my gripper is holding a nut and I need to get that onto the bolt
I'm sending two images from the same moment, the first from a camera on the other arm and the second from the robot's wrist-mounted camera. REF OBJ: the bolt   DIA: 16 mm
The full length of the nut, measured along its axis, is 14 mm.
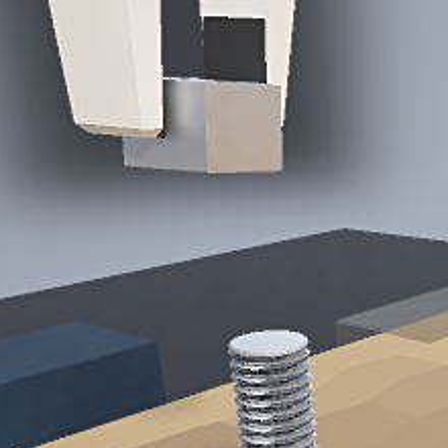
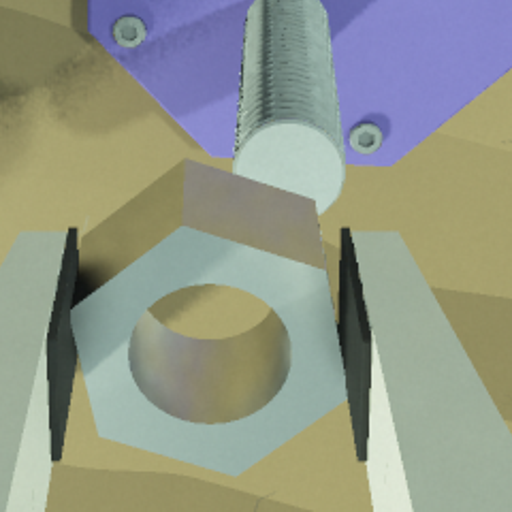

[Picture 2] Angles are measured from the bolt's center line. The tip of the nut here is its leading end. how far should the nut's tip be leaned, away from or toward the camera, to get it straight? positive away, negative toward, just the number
+3°

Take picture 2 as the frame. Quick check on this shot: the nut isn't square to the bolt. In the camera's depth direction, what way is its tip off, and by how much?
Toward the camera, 3°

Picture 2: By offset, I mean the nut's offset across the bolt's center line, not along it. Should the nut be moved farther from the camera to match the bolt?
Yes

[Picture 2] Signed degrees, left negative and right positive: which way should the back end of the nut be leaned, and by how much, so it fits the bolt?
-3°

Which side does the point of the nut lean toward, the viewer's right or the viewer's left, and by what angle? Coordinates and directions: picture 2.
The viewer's left, 3°

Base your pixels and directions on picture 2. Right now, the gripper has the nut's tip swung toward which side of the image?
Left

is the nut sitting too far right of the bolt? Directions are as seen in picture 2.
no

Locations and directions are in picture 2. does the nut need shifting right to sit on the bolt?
yes

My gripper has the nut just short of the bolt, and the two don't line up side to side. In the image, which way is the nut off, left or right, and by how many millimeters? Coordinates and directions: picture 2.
Left, 9.1 mm
